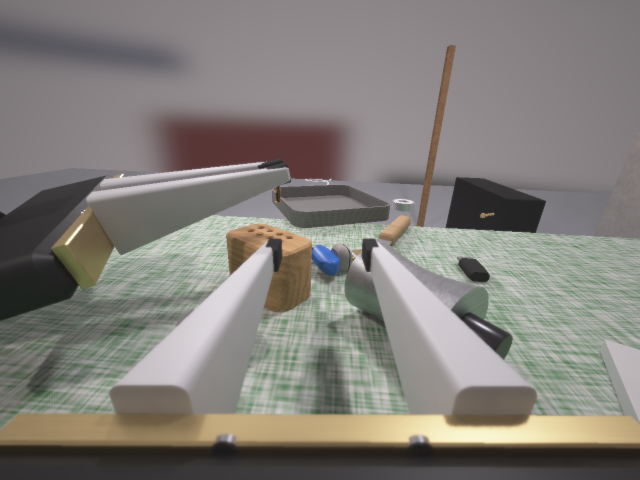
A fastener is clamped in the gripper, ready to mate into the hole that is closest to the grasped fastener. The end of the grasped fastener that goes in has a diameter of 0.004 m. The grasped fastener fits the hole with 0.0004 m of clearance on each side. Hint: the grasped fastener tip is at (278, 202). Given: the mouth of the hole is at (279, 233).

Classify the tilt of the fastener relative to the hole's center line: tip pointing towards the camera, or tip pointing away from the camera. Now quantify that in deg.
Hard to tell from this view: somewhere between 24° towards and 22° away. I'd look again from closer, or from another side.
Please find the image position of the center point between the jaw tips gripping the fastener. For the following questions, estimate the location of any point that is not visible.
(285, 169)
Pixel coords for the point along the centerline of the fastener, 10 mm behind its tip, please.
(277, 188)
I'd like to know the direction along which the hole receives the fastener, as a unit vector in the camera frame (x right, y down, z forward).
[-0.04, 0.93, 0.37]
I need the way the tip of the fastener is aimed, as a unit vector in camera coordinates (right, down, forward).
[-0.02, 0.91, 0.42]
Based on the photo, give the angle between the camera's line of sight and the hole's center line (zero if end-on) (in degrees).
69°
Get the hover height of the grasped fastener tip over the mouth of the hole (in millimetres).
24 mm
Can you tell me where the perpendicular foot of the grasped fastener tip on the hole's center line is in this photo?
(278, 203)
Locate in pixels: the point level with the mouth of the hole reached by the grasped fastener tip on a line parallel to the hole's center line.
(278, 233)
